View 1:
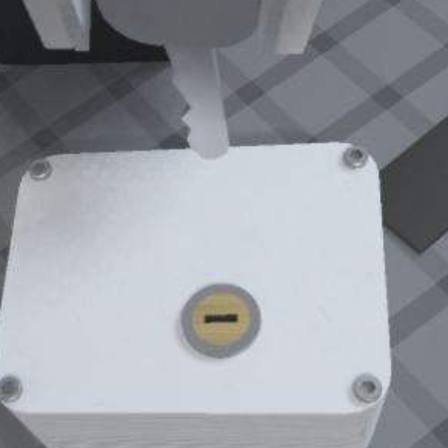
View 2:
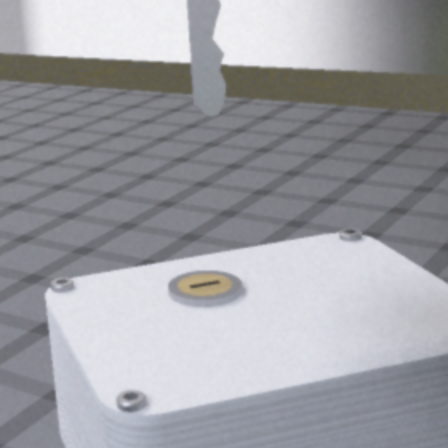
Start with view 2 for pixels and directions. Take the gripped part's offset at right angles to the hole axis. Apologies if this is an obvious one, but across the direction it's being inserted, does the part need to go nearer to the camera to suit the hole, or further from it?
further

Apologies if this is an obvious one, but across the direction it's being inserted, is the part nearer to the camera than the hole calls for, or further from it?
nearer

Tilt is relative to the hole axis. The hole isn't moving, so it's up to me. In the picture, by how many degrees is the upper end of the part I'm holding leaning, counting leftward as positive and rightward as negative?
2°

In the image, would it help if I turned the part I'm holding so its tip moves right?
No

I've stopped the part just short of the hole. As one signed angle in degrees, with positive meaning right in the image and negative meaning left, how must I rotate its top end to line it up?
2°

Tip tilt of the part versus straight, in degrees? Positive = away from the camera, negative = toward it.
-7°

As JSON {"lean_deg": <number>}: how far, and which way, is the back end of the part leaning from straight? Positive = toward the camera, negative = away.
{"lean_deg": -7}

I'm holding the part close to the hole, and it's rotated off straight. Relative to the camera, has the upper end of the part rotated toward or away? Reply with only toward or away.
away

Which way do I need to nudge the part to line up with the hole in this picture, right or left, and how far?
Left, 3.1 mm

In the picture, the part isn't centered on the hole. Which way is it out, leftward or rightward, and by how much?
Rightward, 3.1 mm
